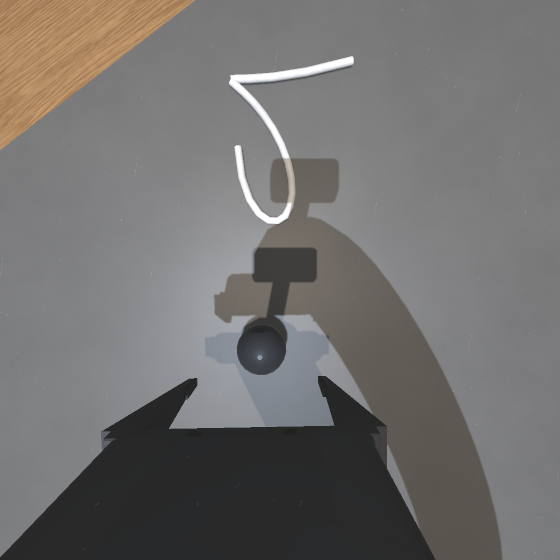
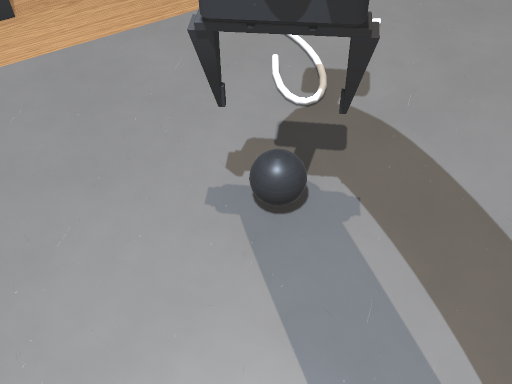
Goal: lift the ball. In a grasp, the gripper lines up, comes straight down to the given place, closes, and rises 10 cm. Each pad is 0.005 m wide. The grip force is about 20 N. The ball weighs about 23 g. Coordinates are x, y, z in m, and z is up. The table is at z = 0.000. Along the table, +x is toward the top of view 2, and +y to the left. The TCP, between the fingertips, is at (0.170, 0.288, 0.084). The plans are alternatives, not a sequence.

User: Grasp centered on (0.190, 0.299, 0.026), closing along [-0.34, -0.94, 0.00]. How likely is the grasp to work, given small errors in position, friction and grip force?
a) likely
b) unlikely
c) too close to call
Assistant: b

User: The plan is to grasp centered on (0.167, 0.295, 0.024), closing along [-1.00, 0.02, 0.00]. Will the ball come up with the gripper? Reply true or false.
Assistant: true
